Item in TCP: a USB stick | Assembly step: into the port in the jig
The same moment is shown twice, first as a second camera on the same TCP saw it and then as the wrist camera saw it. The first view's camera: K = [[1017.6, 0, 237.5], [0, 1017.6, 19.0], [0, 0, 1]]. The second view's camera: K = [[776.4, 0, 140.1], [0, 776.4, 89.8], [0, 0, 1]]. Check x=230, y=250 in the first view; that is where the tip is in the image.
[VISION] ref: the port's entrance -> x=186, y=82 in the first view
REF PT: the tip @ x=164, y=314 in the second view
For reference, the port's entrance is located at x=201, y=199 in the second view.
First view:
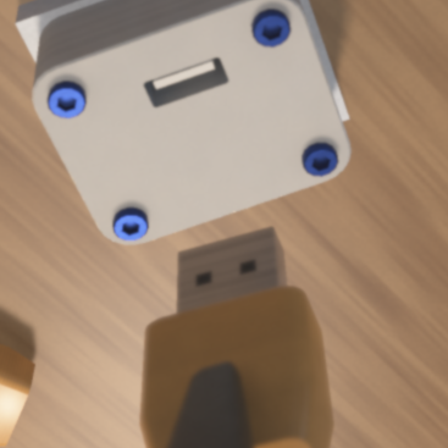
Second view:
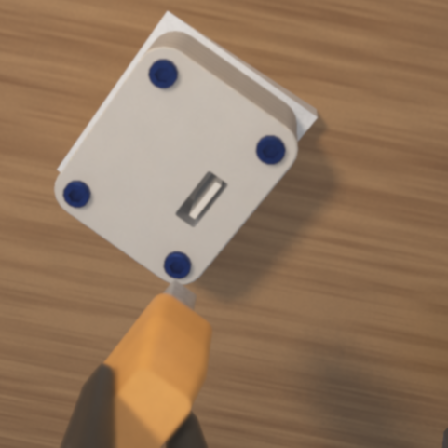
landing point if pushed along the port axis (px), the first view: x=203, y=75
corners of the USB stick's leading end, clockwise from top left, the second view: x=174, y=278, x=197, y=295, x=154, y=349, x=131, y=332
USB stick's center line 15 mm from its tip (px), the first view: x=234, y=351
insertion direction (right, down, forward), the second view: [0.18, -0.27, 0.95]
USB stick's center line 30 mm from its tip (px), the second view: x=133, y=426
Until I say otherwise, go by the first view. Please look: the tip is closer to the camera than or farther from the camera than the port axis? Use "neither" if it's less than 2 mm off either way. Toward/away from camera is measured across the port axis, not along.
neither
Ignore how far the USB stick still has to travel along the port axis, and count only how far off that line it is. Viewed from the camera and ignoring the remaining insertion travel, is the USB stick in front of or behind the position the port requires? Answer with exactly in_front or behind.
in_front
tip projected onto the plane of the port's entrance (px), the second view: x=193, y=210
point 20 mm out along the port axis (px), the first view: x=195, y=159
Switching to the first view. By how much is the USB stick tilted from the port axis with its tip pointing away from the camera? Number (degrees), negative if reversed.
-3
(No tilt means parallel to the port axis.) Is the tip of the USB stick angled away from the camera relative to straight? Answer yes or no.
no
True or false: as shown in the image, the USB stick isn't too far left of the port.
True
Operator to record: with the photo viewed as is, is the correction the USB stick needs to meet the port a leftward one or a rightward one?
Leftward
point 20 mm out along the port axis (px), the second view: x=189, y=243
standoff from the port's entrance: 4.03 cm
